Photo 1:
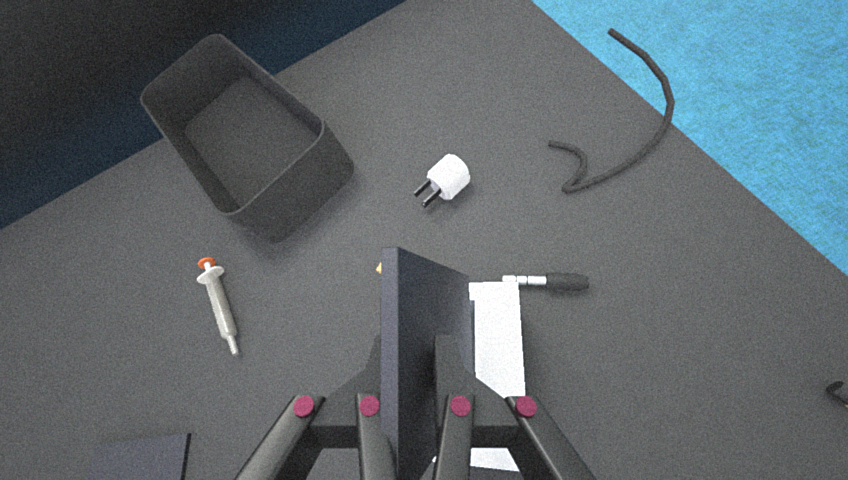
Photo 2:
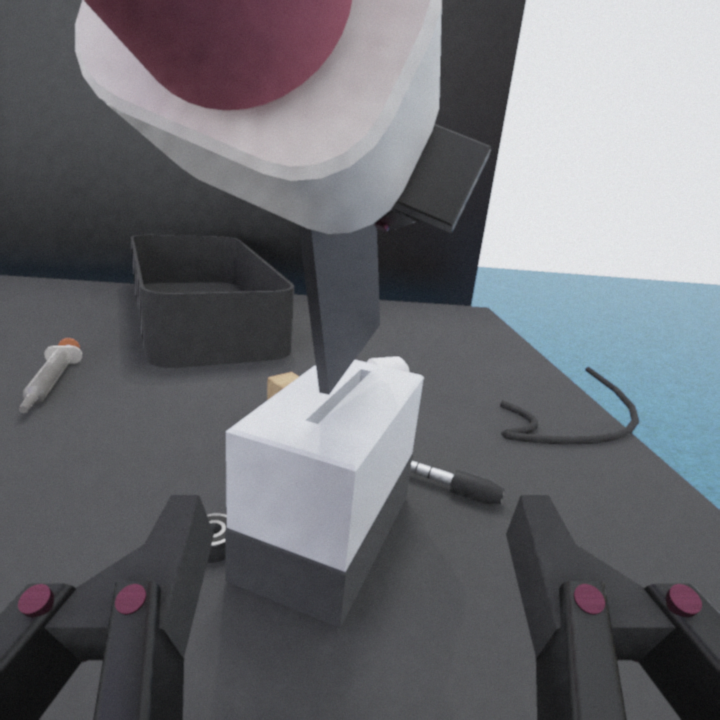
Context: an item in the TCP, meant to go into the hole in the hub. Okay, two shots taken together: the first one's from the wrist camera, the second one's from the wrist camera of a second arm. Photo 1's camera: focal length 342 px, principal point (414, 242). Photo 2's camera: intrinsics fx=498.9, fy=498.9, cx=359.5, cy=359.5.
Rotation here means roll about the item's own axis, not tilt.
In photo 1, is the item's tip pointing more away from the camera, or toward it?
Away

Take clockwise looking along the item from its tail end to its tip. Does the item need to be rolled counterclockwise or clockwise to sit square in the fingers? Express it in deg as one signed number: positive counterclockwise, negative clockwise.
-1
